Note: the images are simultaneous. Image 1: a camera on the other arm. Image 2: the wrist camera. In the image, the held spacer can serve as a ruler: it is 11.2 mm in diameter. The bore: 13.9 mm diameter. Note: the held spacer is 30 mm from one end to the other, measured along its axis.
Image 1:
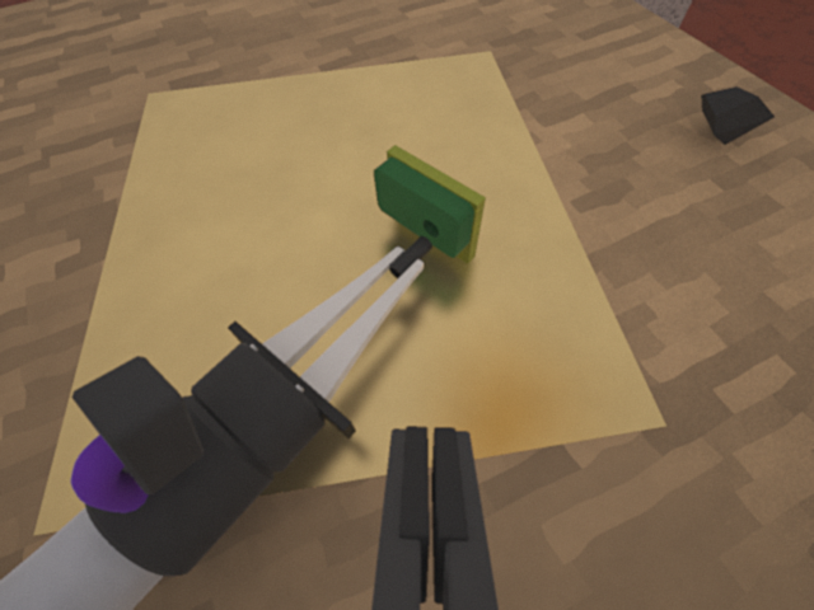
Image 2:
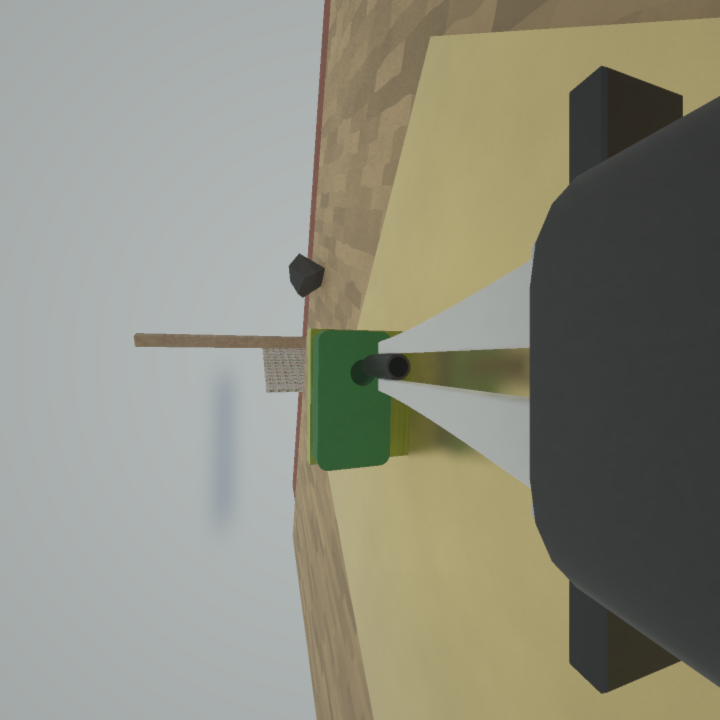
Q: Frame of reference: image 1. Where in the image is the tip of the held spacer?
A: [425, 242]
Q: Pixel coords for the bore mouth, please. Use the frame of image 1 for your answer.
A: [430, 228]
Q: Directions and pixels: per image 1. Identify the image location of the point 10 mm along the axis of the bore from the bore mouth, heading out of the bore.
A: [420, 238]
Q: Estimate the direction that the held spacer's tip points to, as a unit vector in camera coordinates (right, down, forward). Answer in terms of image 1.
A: [0.64, -0.68, 0.37]
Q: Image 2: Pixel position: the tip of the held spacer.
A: [372, 365]
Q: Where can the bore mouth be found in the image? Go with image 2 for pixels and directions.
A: [363, 372]
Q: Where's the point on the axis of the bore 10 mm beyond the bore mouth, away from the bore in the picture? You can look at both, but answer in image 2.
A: [369, 374]
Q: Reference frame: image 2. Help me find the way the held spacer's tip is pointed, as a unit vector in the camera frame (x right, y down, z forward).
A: [-0.31, 0.00, 0.95]
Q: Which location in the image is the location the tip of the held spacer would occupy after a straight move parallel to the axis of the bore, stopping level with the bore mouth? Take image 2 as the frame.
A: [366, 364]
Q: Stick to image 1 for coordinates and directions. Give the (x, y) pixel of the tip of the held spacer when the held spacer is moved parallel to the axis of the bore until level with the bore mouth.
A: [435, 233]
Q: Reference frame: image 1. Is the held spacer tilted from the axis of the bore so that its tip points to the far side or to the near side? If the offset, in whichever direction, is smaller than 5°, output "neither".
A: neither
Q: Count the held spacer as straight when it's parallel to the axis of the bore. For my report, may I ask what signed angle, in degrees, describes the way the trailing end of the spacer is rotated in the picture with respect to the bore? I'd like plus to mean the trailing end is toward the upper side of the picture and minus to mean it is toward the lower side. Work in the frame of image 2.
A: +2.2°
